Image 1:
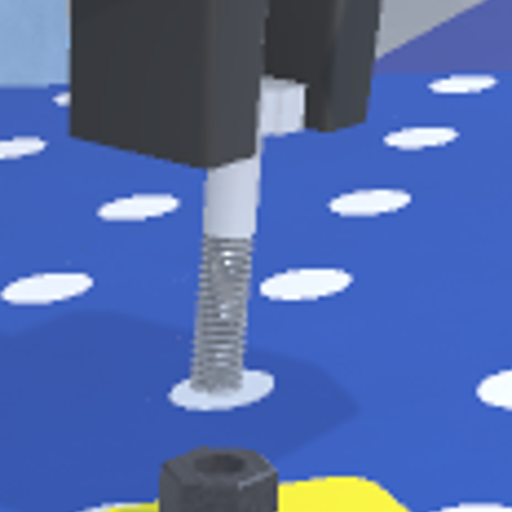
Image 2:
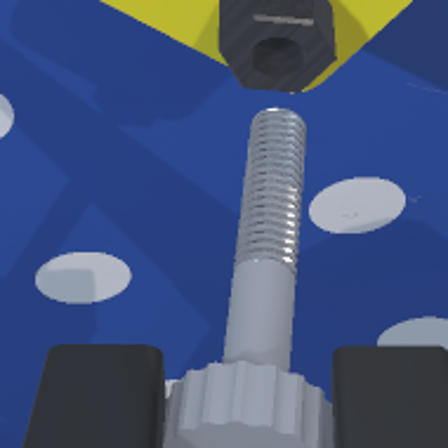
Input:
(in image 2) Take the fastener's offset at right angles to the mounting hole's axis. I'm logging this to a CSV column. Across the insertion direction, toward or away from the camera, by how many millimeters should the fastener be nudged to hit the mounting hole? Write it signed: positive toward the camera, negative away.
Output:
1
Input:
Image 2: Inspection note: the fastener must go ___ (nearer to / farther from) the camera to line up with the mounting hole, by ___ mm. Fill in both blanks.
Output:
Nearer to, 1 mm
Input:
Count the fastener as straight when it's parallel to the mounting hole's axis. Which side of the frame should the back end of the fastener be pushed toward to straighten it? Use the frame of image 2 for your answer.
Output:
Right
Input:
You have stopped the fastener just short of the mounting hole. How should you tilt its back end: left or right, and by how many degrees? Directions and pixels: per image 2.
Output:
Right, 5°
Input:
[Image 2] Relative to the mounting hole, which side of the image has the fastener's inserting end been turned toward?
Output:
Right
